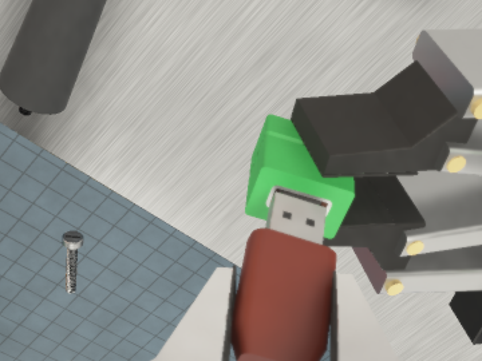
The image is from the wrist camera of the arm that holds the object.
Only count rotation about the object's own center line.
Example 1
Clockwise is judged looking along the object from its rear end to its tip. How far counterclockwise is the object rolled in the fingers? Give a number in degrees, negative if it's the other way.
-17
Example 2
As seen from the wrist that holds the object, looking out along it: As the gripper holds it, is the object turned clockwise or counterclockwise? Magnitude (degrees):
17° clockwise
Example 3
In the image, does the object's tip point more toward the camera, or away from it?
away
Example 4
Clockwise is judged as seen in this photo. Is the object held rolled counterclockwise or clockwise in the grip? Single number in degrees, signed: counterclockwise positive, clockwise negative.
-17
